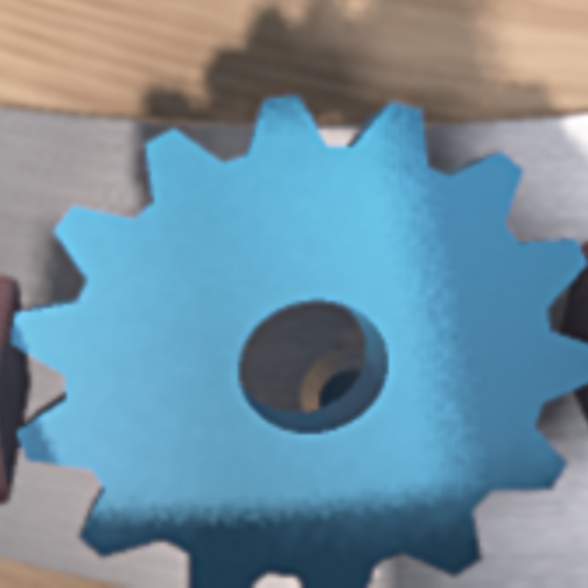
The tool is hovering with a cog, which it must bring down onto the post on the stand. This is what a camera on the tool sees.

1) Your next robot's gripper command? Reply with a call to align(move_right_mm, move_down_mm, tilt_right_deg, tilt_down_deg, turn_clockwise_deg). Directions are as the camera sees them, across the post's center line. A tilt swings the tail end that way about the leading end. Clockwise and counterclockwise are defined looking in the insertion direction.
align(3.6, 6.5, -17, 3, 0)

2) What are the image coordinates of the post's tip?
(352, 399)

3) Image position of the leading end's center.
(299, 352)

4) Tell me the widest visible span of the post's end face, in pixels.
69 px

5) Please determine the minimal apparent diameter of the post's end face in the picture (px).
60 px

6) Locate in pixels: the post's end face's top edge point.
(352, 369)

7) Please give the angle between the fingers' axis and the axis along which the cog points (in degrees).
39°

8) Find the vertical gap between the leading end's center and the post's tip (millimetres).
7 mm

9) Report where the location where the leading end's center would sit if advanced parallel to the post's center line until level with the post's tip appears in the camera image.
(314, 340)
